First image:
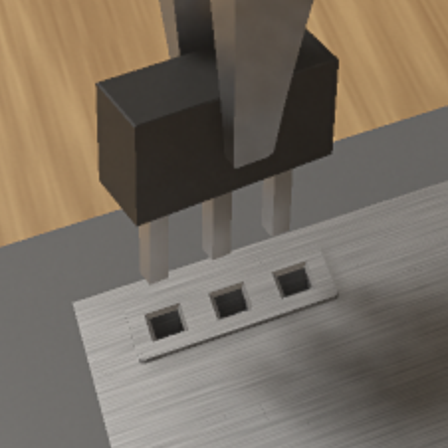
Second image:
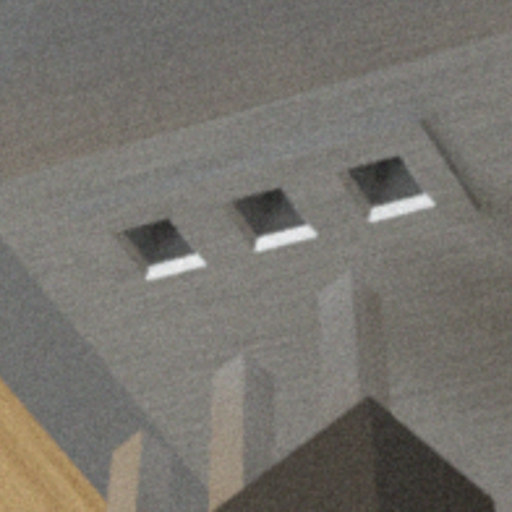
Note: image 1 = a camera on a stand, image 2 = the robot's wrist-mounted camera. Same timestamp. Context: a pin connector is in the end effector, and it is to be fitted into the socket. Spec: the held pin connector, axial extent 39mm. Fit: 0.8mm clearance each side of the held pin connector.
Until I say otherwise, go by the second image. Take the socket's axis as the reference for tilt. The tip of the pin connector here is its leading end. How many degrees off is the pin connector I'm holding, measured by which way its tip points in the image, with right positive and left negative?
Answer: -7°
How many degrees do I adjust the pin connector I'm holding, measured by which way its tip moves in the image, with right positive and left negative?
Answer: 7°
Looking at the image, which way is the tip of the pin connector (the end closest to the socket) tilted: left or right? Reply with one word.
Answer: left
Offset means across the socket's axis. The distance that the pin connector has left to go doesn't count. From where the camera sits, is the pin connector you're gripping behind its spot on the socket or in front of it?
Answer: Behind
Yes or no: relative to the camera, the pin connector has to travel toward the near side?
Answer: Yes
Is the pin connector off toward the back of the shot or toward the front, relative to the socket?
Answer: Toward the back
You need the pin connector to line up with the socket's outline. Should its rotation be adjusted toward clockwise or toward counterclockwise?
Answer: It should be adjusted toward clockwise.
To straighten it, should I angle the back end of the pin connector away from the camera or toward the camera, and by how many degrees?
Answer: Away from the camera, 11 degrees
